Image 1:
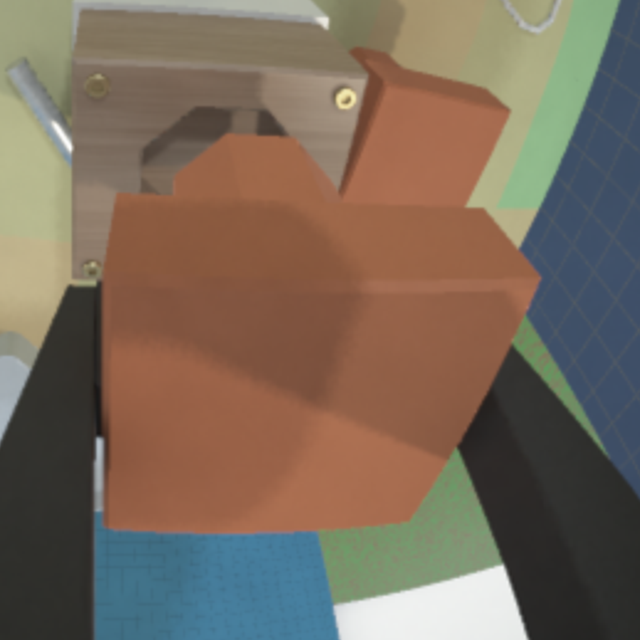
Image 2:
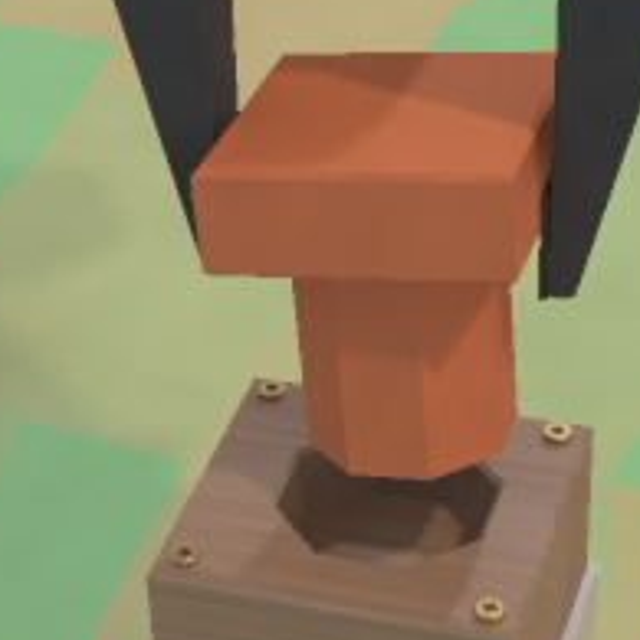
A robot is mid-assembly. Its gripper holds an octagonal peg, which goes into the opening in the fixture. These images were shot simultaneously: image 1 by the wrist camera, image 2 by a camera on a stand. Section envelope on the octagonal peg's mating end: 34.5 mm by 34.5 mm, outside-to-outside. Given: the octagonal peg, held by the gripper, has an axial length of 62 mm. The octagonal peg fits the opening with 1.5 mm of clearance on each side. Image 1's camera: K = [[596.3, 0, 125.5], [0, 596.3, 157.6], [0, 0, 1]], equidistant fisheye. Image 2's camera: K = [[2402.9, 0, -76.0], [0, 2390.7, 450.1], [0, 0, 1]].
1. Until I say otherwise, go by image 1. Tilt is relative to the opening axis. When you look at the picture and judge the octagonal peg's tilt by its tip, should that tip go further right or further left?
The tip should go further left.

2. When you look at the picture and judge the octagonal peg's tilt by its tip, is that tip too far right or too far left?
The tip is too far right.

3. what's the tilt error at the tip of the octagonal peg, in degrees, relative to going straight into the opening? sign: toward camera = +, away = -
-8°

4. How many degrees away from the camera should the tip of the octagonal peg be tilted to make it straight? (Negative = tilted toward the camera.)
-8°
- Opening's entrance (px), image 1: (220, 182)
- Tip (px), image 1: (251, 209)
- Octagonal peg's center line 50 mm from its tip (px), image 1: (288, 377)
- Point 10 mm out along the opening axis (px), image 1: (227, 207)
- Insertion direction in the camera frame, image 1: [-0.02, -0.52, 0.85]
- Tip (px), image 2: (413, 427)
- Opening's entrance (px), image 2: (387, 492)
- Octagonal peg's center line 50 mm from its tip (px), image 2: (392, 175)
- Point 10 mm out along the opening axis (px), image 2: (386, 450)
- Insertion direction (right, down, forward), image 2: [0.13, 0.79, 0.60]
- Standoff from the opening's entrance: 14.0 mm
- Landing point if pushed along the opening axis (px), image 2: (413, 488)
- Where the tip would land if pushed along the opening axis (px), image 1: (239, 174)

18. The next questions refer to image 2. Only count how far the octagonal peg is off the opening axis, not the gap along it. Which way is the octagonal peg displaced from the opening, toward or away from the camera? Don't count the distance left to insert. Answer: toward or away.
away

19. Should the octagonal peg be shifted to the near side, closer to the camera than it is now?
Yes
